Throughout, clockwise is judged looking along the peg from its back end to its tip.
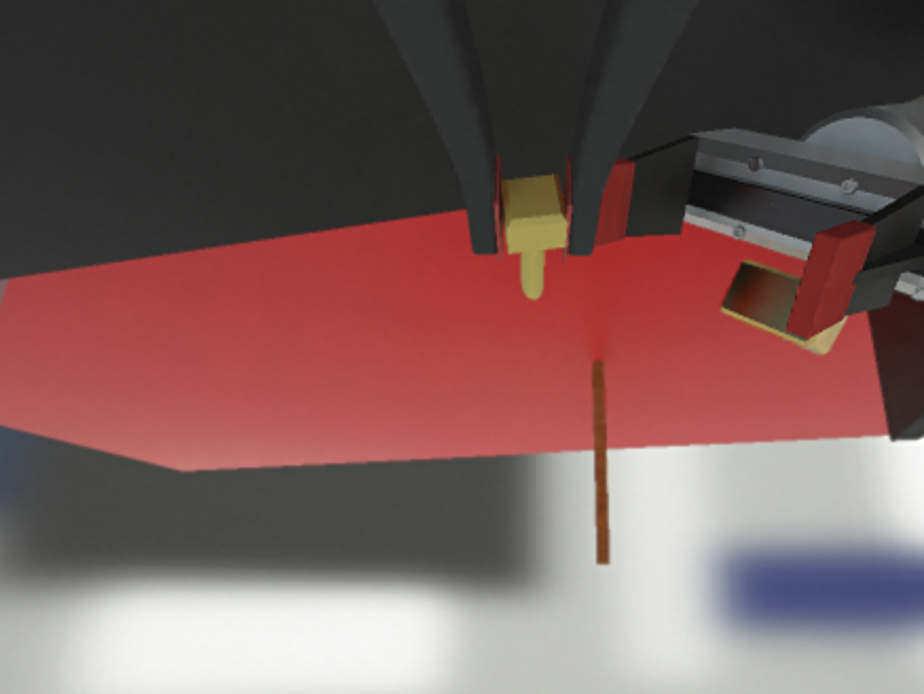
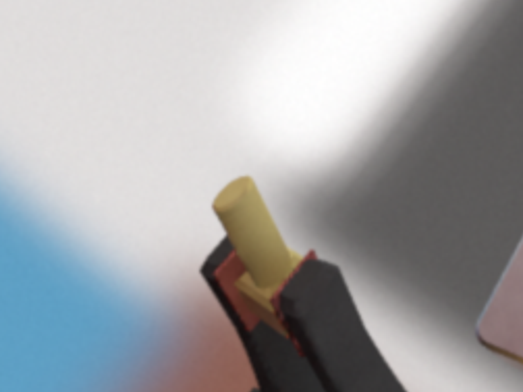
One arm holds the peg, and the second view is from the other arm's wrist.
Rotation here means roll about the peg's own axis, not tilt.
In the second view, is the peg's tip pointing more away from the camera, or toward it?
Toward
